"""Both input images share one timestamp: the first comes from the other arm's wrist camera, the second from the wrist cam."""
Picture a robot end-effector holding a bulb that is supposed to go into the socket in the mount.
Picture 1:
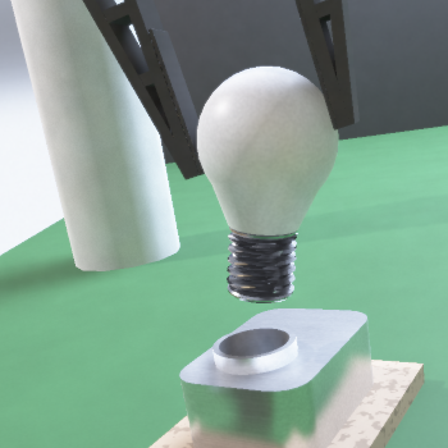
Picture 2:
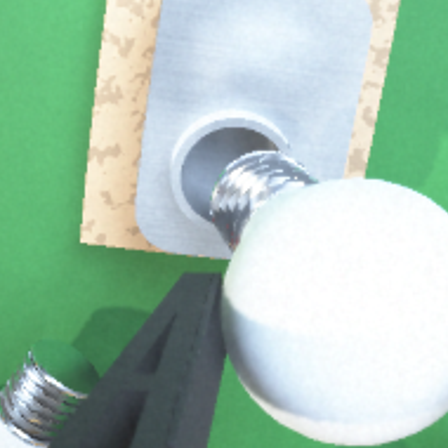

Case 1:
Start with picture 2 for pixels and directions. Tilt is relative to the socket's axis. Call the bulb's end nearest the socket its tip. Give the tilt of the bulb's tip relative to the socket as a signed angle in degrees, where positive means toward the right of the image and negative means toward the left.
-11°

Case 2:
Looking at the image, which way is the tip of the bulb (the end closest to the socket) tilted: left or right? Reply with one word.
left

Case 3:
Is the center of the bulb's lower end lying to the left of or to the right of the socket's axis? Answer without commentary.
right

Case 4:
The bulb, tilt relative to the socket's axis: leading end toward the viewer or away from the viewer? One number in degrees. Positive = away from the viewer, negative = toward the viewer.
-3

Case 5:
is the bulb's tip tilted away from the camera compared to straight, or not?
no

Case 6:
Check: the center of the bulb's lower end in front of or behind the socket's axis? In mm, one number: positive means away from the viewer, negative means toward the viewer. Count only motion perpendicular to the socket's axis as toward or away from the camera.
-0.6

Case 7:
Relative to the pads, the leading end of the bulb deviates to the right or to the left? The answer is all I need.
left
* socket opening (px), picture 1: (254, 341)
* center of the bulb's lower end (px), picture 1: (260, 291)
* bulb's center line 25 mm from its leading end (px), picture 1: (265, 192)
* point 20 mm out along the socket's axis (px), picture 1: (242, 266)
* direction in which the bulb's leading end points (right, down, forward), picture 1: [-0.06, 0.93, 0.37]
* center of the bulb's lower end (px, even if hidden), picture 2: (260, 199)
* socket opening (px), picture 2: (234, 177)
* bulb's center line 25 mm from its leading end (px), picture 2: (319, 269)
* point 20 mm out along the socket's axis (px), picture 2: (245, 227)
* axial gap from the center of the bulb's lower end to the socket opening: 12.9 mm
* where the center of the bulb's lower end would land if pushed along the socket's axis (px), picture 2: (252, 169)
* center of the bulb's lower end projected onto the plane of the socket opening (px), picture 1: (267, 339)

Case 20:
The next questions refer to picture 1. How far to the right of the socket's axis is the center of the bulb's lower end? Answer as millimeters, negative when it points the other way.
3.4
